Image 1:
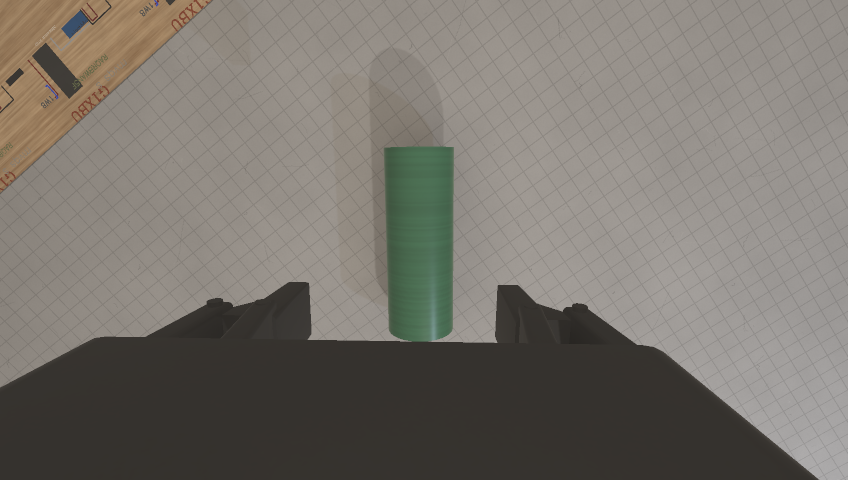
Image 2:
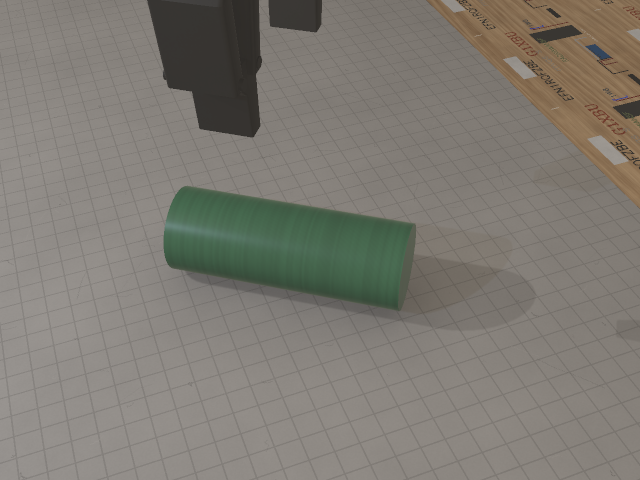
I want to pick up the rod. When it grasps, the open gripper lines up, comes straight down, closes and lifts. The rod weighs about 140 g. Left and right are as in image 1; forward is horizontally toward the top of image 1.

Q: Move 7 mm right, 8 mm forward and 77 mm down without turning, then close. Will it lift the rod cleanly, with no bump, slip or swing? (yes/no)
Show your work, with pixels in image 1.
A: Open fingertips: (360, 245) and (486, 247)
Their height above the table: 37 mm
Way in: clear.
The fingers overlap it by 5 mm from their tips.
They meet a corner or a slope.
That's too steep for friction to hold.
Answer: no

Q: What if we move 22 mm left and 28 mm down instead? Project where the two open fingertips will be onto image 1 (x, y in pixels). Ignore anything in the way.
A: (282, 285) and (438, 288)

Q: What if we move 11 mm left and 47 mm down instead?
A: (316, 274) and (458, 276)

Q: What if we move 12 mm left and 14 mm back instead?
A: (283, 341) and (465, 343)

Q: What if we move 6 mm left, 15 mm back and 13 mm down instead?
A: (307, 330) and (474, 332)
